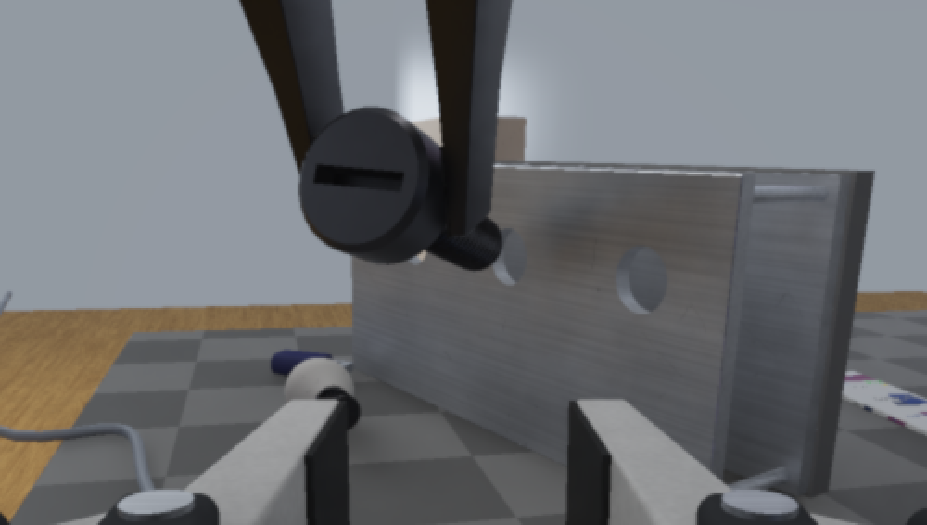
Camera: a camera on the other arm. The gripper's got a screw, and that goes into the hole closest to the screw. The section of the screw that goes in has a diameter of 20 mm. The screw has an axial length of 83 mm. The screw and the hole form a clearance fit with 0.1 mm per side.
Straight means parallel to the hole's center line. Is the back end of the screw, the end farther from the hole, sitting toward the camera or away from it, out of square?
Toward the camera
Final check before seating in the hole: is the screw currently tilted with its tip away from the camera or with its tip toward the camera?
It is tilted with its tip 32° away from the camera.
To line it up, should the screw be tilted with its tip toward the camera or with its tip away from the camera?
Tilt it 32° with its tip toward the camera.
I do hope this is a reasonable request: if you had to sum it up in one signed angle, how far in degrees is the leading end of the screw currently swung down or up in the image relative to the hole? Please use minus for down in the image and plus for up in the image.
-12°
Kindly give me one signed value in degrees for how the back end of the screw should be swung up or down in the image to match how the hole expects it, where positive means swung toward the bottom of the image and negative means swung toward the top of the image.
+12°
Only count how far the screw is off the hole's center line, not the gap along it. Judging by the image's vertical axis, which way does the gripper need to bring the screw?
Down
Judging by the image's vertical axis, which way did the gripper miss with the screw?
Up
